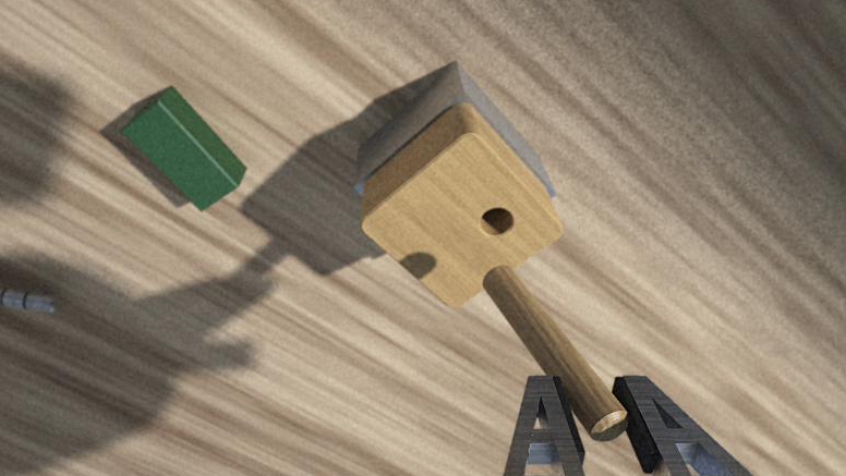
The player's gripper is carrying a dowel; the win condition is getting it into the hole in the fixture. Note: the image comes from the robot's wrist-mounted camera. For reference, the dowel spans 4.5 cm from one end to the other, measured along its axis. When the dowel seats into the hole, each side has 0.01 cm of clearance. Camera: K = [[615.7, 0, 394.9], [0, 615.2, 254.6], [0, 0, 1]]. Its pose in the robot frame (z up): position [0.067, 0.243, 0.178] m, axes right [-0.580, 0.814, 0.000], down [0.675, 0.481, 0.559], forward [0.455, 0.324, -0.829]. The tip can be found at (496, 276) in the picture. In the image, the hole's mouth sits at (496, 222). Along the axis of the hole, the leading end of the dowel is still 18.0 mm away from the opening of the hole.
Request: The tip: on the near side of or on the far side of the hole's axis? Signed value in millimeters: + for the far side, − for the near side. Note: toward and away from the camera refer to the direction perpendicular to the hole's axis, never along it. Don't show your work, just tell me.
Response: 3
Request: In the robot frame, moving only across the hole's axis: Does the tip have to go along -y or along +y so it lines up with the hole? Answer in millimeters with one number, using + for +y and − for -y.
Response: 0
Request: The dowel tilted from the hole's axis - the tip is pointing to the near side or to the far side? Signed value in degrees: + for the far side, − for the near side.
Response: -8
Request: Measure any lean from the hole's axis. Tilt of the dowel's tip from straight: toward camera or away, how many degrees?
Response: Toward, 8°
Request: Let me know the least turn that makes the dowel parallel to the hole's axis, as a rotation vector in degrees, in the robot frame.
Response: [17, 9, 0]
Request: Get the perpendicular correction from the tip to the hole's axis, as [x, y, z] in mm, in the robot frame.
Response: [-4.1, -0.3, 0.0]
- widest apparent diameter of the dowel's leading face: 26 px
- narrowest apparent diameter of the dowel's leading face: 17 px
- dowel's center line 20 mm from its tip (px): (540, 334)
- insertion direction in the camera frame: [0.00, -0.56, 0.83]
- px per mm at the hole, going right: 4.1
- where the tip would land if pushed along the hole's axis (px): (486, 234)
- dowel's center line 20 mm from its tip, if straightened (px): (509, 335)
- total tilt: 19°
